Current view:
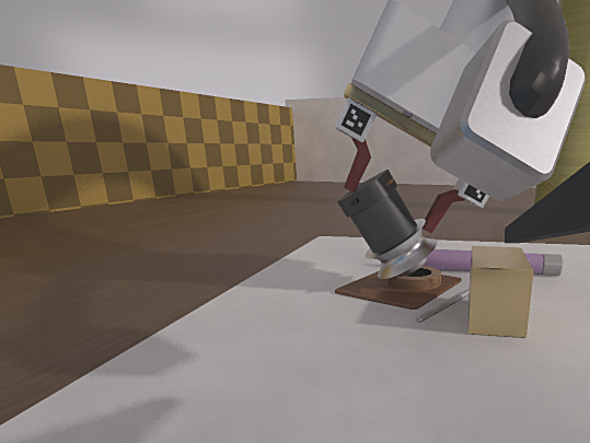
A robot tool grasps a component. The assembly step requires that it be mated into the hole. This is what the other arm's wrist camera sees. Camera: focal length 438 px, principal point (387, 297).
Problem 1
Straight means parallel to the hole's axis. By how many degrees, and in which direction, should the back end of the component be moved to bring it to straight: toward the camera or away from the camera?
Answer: 6°, away from the camera
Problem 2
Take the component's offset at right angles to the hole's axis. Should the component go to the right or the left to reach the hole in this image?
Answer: The right
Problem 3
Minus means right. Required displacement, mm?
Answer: -1.5 mm
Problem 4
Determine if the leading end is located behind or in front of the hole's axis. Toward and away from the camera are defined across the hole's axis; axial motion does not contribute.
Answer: in front
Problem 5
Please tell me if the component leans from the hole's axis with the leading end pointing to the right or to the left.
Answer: right
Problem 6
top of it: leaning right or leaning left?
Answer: left
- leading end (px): (412, 266)
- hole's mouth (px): (414, 271)
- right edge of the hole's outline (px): (432, 272)
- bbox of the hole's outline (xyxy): [396, 267, 432, 276]
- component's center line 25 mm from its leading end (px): (391, 232)
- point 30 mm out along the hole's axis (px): (415, 225)
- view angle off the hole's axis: 74 degrees
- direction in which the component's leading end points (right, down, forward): [0.52, 0.79, 0.33]
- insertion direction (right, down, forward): [0.00, 0.95, 0.32]
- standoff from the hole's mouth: 5.9 mm
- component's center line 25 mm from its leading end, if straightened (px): (412, 226)
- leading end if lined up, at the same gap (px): (414, 263)
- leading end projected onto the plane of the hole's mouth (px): (411, 275)
